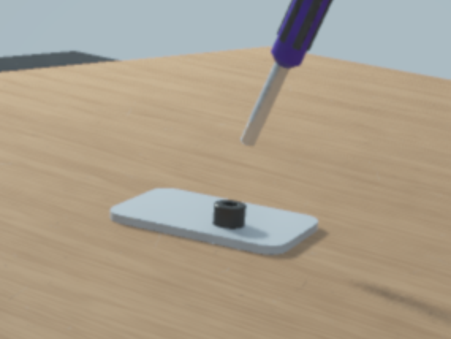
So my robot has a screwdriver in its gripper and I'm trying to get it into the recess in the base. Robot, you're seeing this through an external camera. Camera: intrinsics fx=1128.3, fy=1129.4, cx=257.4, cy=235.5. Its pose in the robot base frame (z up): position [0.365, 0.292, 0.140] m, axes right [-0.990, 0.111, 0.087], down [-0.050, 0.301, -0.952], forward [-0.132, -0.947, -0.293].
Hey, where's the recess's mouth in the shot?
(230, 203)

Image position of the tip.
(247, 142)

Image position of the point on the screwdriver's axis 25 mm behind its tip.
(270, 90)

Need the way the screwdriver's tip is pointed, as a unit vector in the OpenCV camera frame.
[-0.39, 0.80, 0.45]

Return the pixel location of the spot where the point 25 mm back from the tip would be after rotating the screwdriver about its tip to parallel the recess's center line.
(252, 82)

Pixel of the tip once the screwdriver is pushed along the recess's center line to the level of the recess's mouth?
(241, 205)

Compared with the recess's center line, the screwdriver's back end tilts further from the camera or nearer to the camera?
Nearer

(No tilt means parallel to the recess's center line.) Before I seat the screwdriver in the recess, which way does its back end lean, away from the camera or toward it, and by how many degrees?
Toward the camera, by 12 degrees.

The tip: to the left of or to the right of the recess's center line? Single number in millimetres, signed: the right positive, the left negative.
5

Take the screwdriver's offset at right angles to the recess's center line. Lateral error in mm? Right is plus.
5 mm

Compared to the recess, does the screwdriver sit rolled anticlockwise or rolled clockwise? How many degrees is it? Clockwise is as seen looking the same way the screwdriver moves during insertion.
Can't tell exactly from this view: somewhere between 21° clockwise and 25° anticlockwise. A closer look or another angle would help.

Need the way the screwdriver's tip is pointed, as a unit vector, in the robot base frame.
[0.29, -0.23, -0.93]

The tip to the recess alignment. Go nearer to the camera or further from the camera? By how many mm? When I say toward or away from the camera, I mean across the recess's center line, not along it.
Can't tell exactly from this view: probably between 0 mm and 11 mm further. A closer look or another angle would help.

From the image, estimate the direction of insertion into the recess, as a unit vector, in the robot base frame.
[0.00, 0.00, -1.00]

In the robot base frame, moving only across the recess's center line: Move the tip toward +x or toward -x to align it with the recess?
+x

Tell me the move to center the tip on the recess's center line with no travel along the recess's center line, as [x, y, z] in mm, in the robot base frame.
[4.6, -2.3, 0.0]

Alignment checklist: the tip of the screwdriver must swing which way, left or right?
right

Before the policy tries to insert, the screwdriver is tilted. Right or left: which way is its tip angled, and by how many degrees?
Left, 18 degrees
